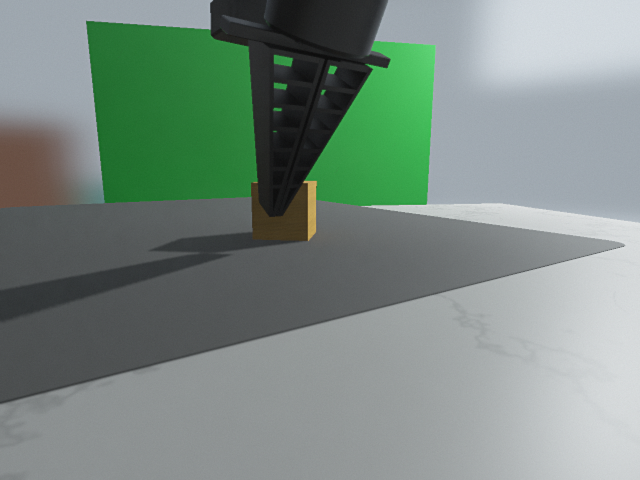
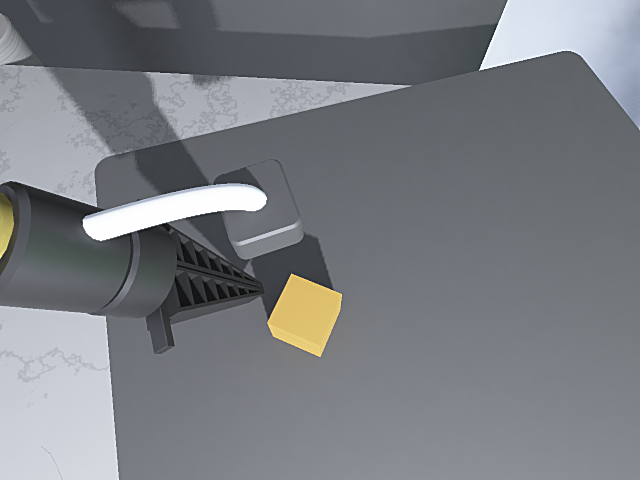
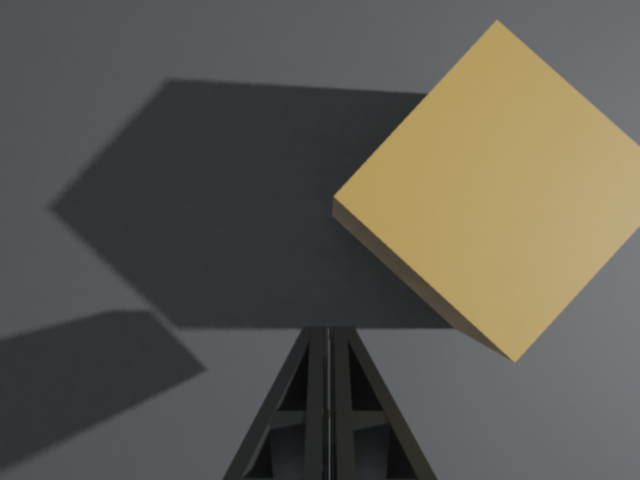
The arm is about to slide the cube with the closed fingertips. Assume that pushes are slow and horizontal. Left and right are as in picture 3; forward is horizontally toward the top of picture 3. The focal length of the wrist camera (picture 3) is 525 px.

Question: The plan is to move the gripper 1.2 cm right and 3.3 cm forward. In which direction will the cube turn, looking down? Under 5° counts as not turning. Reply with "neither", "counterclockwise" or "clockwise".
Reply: clockwise

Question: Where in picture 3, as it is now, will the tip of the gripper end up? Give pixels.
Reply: [381, 205]

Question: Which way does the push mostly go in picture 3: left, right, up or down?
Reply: up

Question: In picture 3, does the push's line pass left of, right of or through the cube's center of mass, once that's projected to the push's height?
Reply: Left of it
